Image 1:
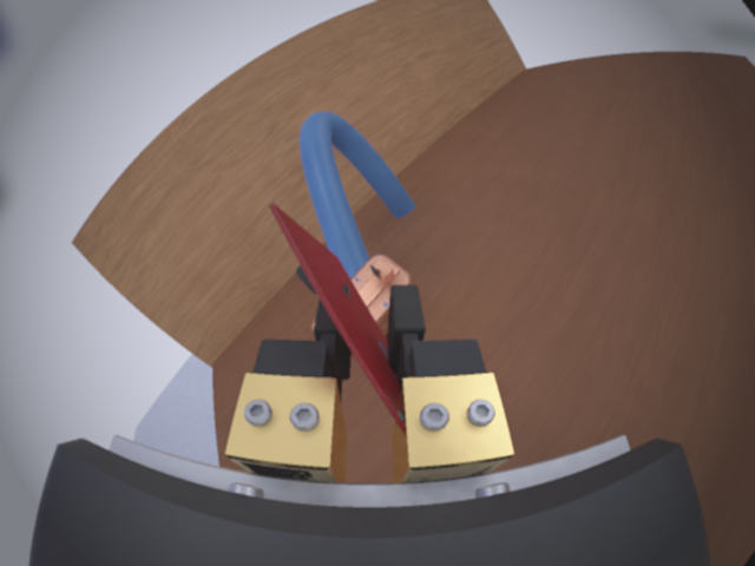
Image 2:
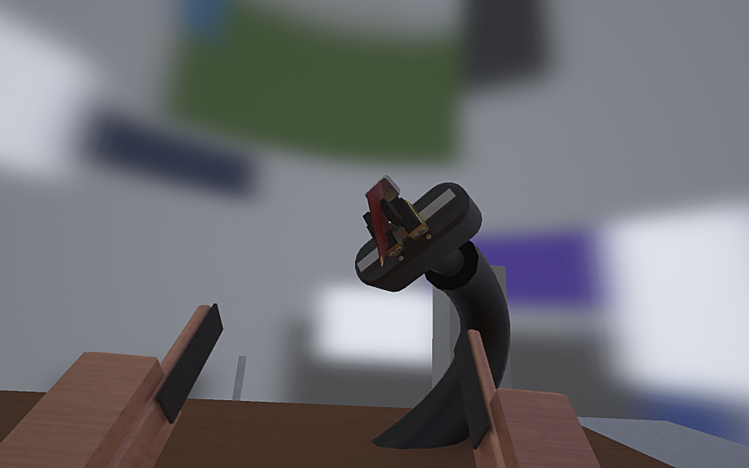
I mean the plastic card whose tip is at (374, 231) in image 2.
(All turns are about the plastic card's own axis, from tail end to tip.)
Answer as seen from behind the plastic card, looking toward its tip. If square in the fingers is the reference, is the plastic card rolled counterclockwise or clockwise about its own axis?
counterclockwise

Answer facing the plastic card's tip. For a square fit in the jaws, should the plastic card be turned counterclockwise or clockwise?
counterclockwise

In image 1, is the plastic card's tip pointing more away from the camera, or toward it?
away
